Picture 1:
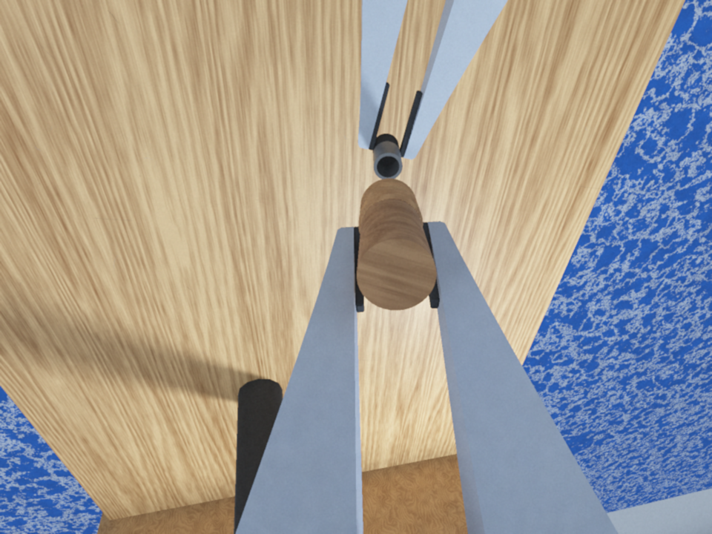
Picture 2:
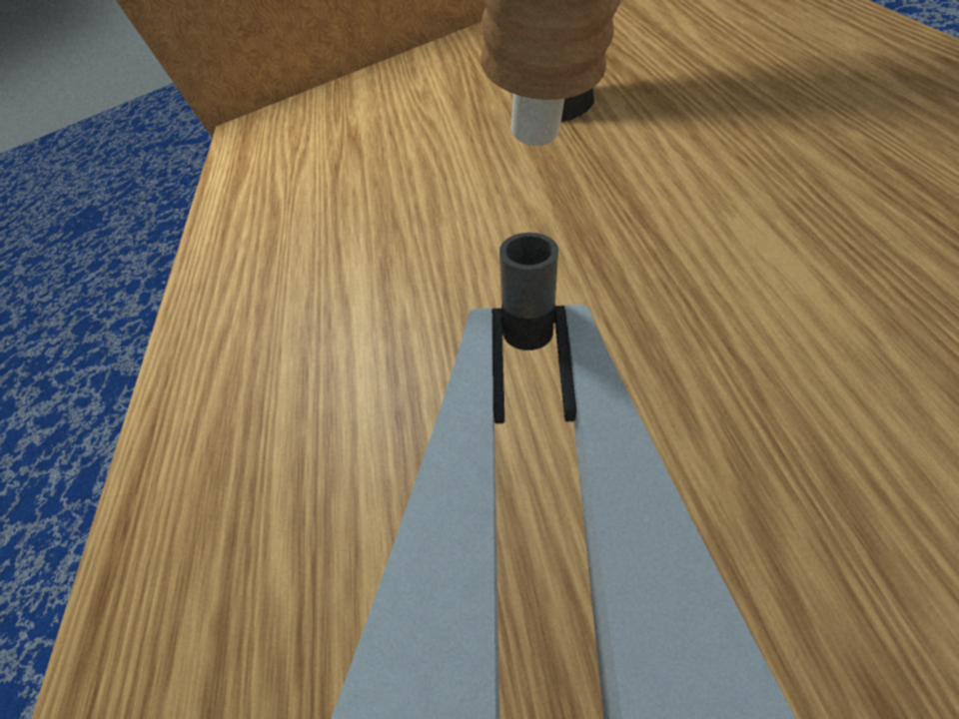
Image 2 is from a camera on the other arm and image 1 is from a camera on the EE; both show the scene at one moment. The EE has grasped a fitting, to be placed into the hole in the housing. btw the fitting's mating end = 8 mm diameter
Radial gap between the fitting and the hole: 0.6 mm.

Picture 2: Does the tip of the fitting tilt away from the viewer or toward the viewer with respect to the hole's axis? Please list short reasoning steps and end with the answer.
If it were straight, the fitting would be seen about 63° from end-on
It's seen about 53° from end-on
Its tail end leans 63 - 53 = 10° toward the viewer, so its tip points away from the viewer
Final answer: away

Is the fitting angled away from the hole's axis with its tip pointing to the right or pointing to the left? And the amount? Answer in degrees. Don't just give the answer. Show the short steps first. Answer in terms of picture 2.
Tip at [534, 130]
10 mm back along its center line: [541, 73]
If it were straight, that would be at [536, 67]
The difference has a component of 5.6 px to the right
At about 6.64 px/mm, that's 5.6 / 6.64 = 0.8 mm
Its tail end leans asin(0.8 / 10) = 5° that way, so its tip points to the left
Final answer: left, 5°

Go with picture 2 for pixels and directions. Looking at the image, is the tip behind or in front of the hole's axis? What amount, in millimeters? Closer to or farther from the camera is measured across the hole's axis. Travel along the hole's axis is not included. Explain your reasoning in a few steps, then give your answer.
Picture 2: tip at [534, 130], hole at [528, 250]
Picture 1: tip at [387, 196], hole at [388, 166]
Let g be the gap along the axis, d the offset away from picture 2's camera, and s the offset to the right in picture 2
s ≈ 0.8 mm
In picture 2 it looks 19.5 mm out along the axis: 0.79 g + 0.61 d = 19.5
In picture 1 it looks 10.3 mm out along the axis: 0.39 g + 0.83 d - 0.41 s = 10.3
Solving: g = 23.2 mm, d = 1.9 mm
Final answer: behind, 1.9 mm
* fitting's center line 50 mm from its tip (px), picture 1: [393, 249]
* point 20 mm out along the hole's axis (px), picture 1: [390, 188]
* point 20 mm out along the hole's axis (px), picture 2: [529, 154]
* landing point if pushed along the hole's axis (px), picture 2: [532, 244]
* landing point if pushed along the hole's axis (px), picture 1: [384, 170]

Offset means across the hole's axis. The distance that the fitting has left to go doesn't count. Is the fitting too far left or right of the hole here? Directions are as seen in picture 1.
left

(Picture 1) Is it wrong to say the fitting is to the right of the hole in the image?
Yes
